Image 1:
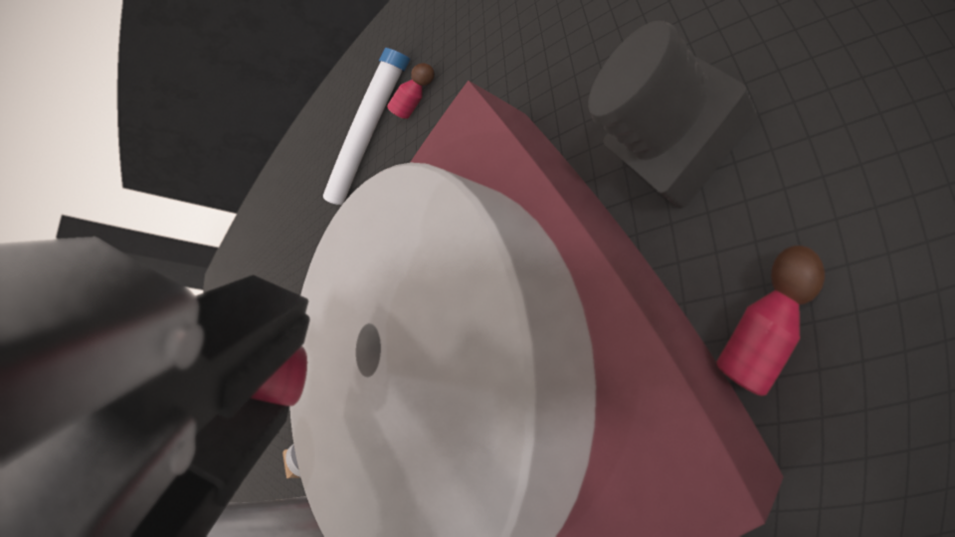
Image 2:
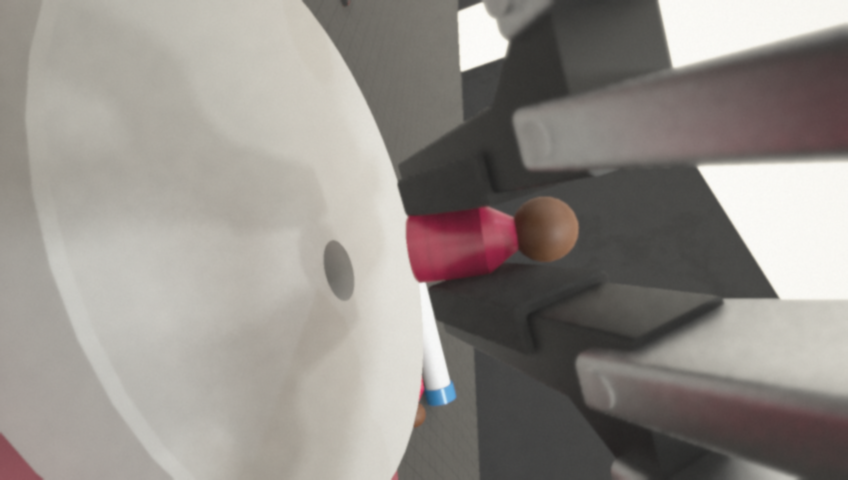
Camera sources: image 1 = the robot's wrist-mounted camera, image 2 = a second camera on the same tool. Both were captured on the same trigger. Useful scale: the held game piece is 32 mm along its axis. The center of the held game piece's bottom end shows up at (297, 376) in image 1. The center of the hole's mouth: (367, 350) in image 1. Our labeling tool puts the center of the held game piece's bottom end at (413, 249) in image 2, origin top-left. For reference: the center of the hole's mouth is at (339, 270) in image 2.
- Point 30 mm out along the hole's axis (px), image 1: (259, 340)
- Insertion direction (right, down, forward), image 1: [0.73, 0.17, 0.66]
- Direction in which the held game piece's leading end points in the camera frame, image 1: [0.75, 0.30, 0.59]
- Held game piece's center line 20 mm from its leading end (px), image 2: (513, 234)
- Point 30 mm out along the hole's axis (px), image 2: (461, 240)
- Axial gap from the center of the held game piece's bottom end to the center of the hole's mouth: 22.2 mm
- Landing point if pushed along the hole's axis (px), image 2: (316, 273)
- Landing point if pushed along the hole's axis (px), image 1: (381, 379)
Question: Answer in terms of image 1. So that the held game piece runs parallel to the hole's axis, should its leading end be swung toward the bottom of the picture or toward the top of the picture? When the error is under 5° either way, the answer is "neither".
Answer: Up
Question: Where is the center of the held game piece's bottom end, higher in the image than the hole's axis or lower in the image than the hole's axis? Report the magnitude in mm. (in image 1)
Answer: 7.6 mm lower
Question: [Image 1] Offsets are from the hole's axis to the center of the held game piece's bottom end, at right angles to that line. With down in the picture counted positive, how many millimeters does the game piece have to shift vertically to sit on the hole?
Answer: -7.6 mm
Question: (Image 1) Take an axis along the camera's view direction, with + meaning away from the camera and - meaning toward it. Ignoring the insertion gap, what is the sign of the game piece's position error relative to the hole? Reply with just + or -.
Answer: -
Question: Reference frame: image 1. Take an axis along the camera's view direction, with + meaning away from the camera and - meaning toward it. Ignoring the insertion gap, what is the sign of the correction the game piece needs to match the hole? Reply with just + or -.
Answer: +
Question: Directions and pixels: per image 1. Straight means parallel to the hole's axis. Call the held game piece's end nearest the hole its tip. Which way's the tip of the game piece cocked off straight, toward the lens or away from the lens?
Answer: Toward
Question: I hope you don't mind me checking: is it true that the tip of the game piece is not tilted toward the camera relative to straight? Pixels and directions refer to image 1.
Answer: No
